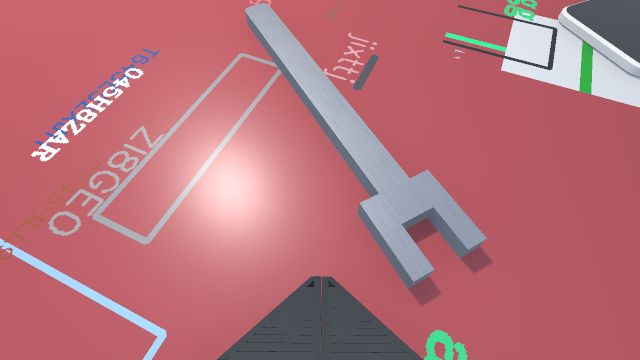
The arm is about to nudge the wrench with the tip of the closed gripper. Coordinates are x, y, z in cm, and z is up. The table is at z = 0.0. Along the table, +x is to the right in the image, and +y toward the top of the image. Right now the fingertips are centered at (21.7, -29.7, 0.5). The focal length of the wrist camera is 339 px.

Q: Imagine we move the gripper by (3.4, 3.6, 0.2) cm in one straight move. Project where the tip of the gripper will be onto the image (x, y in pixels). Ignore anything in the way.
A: (395, 202)

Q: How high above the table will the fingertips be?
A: 0.7 cm

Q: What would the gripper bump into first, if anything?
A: The wrench
